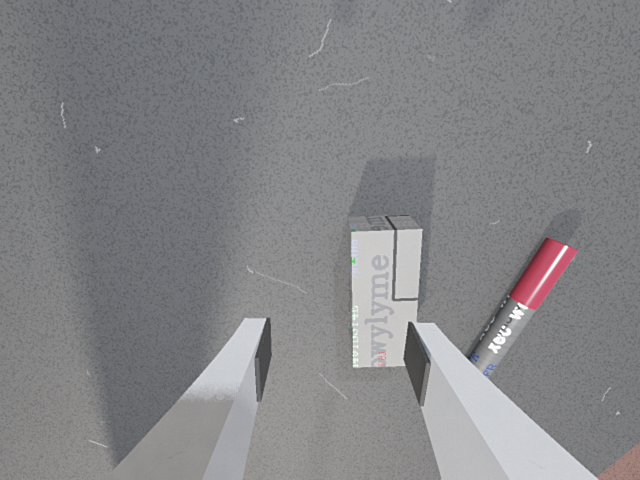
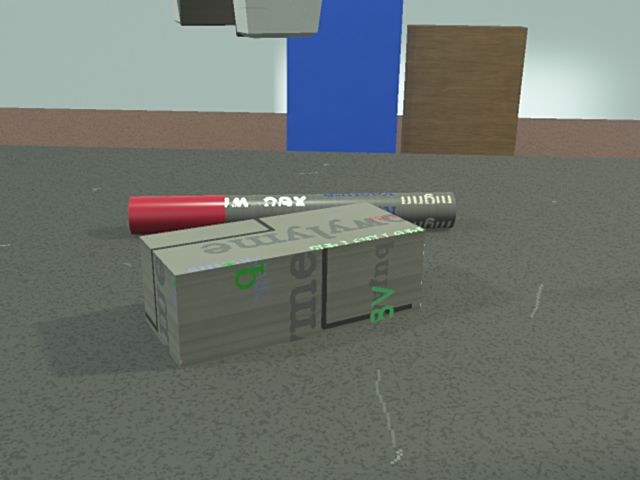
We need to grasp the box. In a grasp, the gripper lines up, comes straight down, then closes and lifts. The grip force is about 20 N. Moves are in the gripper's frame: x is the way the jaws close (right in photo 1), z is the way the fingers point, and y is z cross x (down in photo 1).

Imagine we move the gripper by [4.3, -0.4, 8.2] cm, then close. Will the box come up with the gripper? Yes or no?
No

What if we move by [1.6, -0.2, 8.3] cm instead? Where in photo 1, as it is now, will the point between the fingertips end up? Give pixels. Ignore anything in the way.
[361, 245]

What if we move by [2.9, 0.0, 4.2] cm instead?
[398, 281]

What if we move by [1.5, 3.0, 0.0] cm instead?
[377, 411]
